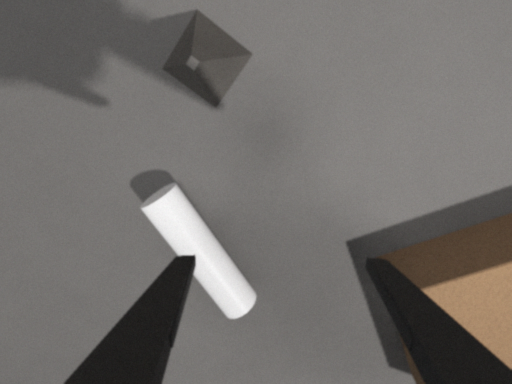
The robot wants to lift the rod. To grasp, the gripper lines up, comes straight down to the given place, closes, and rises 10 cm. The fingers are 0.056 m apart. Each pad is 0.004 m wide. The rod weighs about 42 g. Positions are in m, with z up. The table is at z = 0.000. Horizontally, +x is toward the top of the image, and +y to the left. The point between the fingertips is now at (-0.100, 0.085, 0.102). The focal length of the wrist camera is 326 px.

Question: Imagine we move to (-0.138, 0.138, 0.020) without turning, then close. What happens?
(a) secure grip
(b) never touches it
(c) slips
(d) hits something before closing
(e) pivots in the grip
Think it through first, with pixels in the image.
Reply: Open fingertips: (134, 234) and (227, 235)
Their height above the table: 0.020 m
Way in: clear.
The fingers overlap it by 0.005 m from their tips.
They meet a corner or a slope.
That's too steep for friction to hold.
Answer: c
